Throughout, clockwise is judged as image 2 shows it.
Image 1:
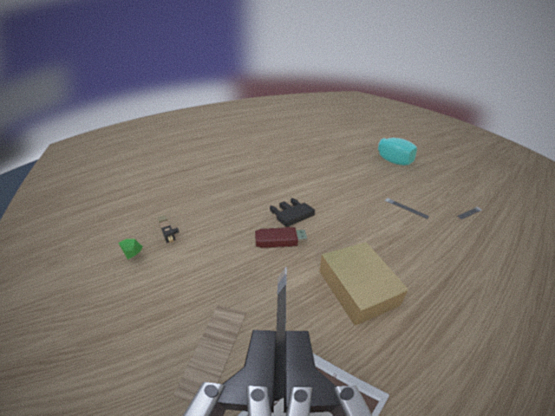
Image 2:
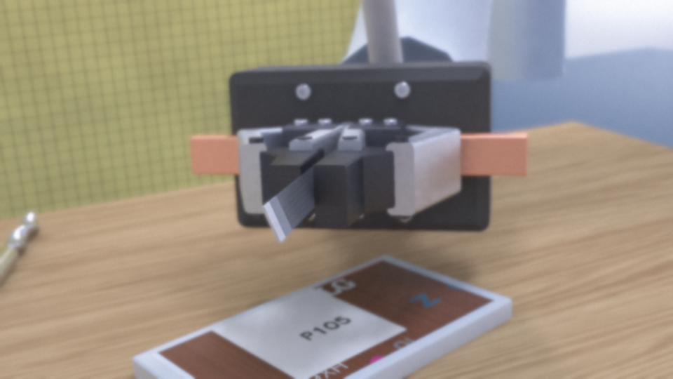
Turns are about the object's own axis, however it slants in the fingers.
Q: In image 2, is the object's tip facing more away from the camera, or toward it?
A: Toward
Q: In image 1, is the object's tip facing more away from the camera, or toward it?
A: Away
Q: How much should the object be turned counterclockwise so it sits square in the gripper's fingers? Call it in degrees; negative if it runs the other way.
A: -22.6
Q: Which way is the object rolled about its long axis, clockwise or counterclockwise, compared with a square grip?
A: Counterclockwise
